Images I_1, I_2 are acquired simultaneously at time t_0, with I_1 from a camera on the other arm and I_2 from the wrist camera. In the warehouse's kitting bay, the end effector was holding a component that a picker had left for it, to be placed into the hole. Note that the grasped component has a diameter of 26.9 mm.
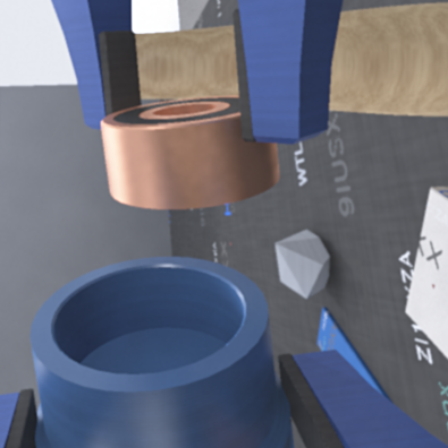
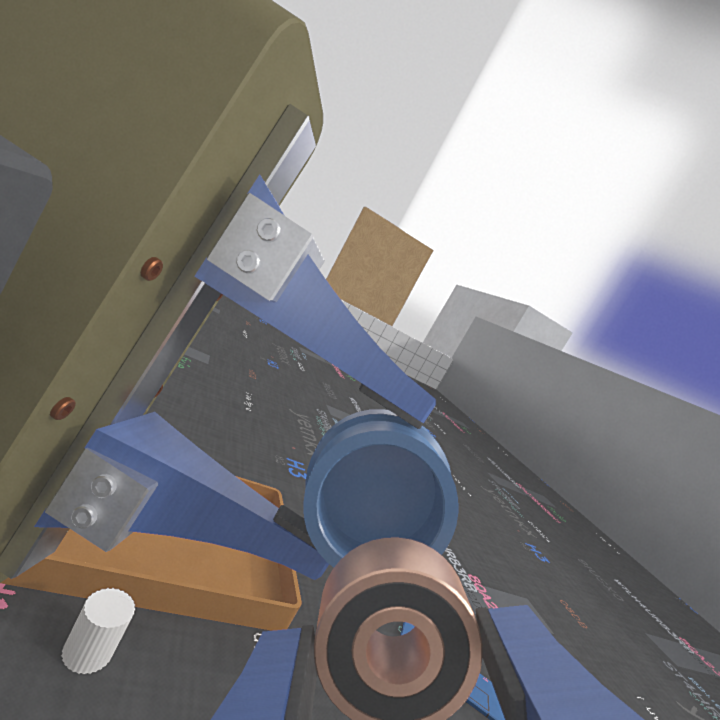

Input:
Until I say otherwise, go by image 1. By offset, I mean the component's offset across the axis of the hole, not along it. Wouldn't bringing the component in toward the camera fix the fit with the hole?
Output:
Yes

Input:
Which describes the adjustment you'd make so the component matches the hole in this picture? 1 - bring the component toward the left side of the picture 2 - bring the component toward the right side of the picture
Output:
1
